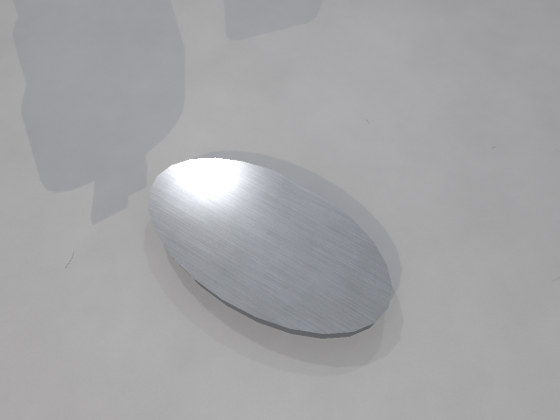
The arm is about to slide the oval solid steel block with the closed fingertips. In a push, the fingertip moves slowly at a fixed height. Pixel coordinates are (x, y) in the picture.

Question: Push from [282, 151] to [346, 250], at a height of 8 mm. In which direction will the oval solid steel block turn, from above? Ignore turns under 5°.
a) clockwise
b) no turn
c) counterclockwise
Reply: a

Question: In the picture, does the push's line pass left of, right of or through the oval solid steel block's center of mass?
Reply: Right of it
